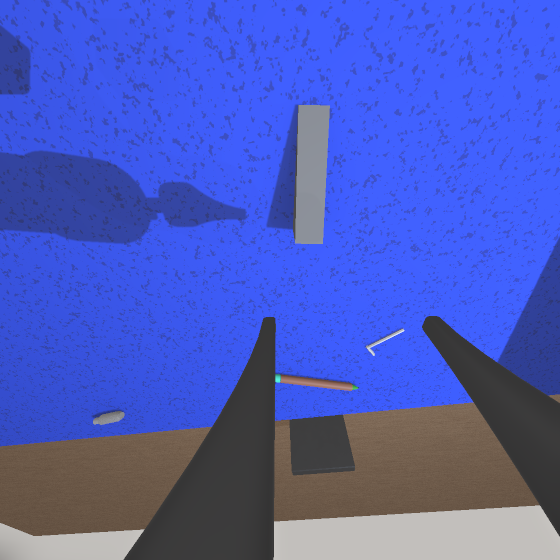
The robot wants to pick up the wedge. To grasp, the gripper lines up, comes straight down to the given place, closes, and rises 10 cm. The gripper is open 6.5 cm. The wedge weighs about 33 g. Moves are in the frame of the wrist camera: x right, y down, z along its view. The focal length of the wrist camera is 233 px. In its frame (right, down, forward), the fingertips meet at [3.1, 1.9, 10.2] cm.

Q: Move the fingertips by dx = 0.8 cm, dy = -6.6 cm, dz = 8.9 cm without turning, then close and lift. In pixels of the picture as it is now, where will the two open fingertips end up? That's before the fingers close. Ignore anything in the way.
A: [287, 222] and [366, 222]

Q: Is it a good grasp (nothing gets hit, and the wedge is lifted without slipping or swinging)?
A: Yes.
